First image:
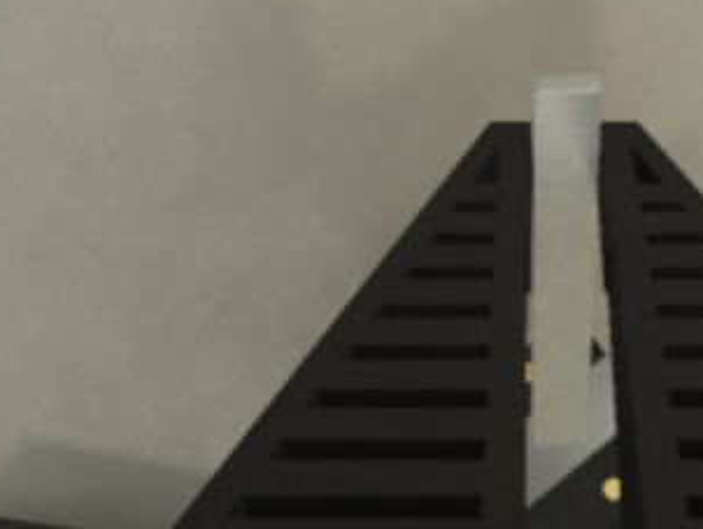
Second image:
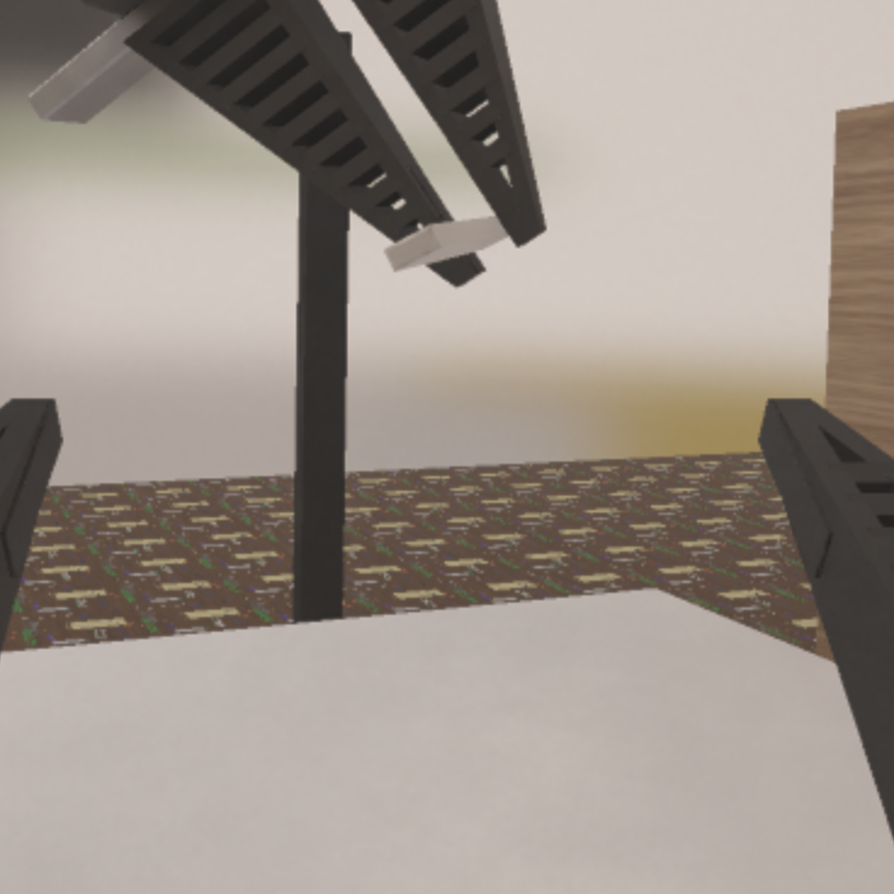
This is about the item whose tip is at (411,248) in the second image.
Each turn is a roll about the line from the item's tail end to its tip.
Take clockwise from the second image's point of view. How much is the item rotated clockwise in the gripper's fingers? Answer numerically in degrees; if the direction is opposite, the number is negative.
6

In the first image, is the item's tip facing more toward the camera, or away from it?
away
